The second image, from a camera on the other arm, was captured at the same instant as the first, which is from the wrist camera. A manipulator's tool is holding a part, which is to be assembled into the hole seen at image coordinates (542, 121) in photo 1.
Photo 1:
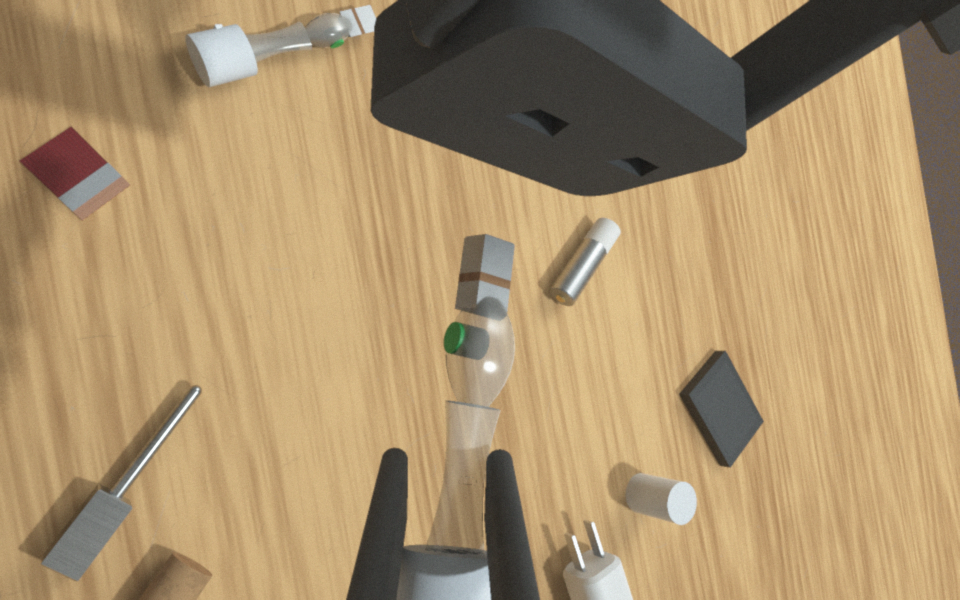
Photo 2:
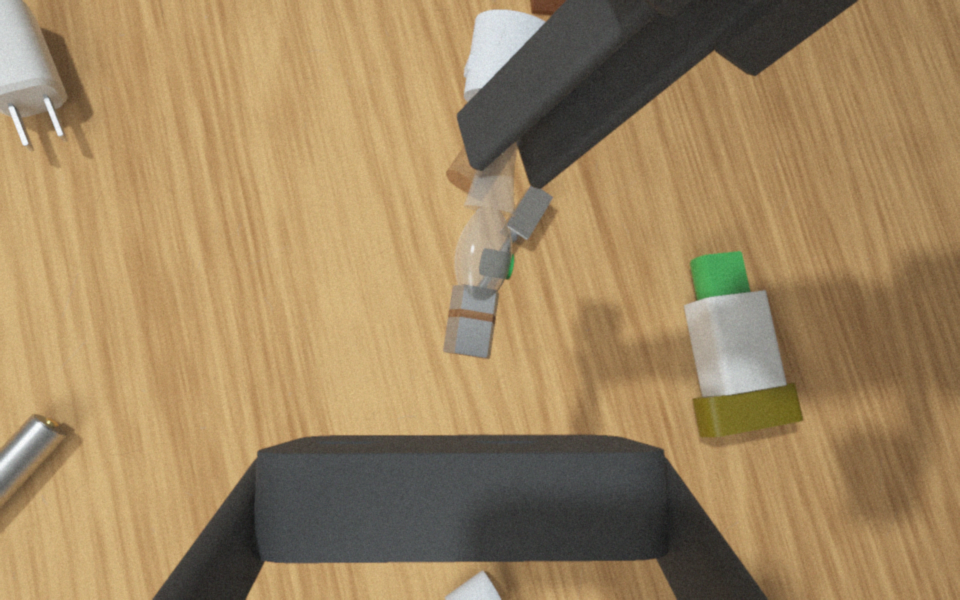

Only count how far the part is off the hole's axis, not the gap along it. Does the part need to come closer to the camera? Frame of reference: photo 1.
Yes.

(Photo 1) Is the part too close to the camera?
No.

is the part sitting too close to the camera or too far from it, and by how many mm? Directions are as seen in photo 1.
too far from the camera, 18.0 mm

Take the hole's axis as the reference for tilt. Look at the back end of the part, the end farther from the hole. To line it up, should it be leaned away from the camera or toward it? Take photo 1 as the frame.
Away

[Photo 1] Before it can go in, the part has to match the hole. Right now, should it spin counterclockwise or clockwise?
clockwise

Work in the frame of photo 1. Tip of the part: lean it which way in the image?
Left

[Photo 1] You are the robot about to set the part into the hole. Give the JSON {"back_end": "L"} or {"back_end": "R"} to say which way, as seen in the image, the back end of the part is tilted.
{"back_end": "L"}

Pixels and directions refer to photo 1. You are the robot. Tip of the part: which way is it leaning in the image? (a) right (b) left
a

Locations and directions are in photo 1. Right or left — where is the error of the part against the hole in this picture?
Left

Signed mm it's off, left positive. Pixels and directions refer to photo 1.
8.9 mm
